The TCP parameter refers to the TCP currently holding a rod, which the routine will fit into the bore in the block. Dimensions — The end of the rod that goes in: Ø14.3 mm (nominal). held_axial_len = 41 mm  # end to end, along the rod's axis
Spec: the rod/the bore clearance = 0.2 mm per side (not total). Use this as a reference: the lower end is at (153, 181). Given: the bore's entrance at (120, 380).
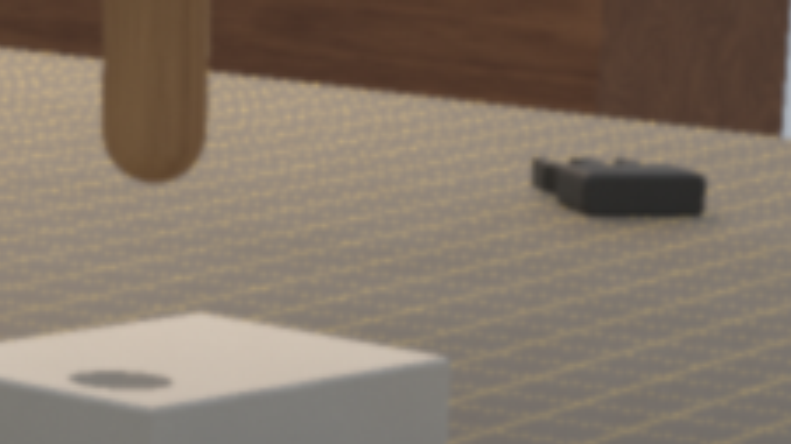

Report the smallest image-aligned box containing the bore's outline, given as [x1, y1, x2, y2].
[67, 370, 174, 390]
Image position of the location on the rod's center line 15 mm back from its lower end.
(155, 71)
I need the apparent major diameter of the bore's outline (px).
107
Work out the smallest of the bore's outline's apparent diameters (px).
19
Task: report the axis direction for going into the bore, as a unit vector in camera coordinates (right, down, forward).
[-0.06, 0.96, 0.28]
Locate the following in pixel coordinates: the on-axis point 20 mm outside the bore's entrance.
(125, 235)
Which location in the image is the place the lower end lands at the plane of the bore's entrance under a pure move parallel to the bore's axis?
(146, 384)
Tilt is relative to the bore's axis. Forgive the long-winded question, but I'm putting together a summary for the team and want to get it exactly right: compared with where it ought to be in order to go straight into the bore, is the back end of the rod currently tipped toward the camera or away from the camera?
Toward
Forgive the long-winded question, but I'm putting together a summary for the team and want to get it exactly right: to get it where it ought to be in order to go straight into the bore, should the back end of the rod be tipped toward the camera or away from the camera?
Away
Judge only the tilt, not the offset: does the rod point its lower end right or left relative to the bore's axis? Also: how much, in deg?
0 degrees
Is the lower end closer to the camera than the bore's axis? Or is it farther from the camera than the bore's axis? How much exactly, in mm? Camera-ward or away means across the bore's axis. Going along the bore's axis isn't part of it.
Hard to tell from this view: probably between 9.0 mm closer and 3.0 mm farther. I'd look again from closer, or from another side.
